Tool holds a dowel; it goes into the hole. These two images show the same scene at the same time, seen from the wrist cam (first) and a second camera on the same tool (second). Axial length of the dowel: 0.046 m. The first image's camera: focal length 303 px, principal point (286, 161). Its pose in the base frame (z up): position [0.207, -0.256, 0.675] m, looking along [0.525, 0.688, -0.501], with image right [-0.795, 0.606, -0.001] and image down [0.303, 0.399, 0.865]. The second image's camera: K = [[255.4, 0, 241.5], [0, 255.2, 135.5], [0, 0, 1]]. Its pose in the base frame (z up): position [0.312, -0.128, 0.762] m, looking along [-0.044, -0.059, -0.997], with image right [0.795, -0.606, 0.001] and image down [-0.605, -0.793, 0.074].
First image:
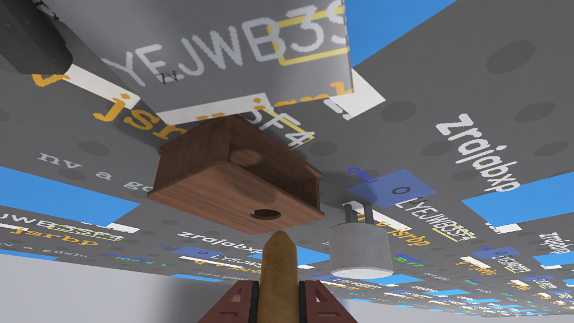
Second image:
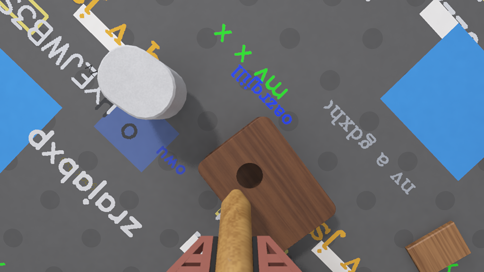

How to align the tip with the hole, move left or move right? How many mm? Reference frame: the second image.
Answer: 7 mm right
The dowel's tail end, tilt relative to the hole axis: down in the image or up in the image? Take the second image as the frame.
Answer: down
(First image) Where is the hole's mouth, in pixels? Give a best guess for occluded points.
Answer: (265, 214)
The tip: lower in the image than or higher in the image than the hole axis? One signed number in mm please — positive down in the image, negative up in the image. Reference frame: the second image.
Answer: 6
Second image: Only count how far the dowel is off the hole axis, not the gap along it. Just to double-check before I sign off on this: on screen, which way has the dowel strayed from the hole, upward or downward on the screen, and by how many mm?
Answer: Downward, 6 mm
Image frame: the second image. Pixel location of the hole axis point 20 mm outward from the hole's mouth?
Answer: (251, 186)
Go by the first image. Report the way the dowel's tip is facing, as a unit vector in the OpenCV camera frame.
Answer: [0.00, -0.53, 0.85]
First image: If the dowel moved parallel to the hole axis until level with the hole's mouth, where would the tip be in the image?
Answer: (280, 210)
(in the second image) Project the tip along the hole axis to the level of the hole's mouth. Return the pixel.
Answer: (236, 187)
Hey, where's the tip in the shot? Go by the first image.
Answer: (280, 235)
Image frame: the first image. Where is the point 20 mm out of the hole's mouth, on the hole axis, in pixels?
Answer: (263, 259)
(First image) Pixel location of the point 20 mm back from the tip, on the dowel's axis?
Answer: (279, 275)
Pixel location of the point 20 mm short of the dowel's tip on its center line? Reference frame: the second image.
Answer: (235, 226)
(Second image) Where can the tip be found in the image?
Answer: (236, 193)
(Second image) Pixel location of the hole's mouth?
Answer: (249, 176)
